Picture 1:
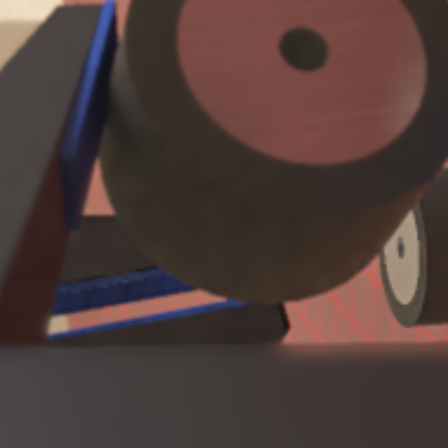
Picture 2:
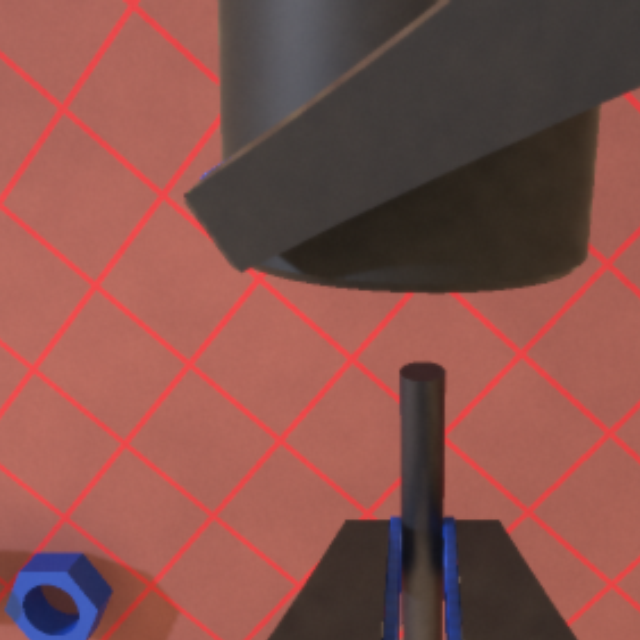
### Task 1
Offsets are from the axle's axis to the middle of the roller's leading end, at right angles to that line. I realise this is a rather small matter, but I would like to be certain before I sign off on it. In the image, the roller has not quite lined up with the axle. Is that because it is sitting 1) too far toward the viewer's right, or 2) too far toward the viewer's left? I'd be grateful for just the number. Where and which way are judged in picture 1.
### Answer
2
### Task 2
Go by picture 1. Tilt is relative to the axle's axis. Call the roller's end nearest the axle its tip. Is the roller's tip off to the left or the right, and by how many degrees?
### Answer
The left, 10°
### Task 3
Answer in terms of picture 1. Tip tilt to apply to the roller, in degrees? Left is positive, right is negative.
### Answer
-10°
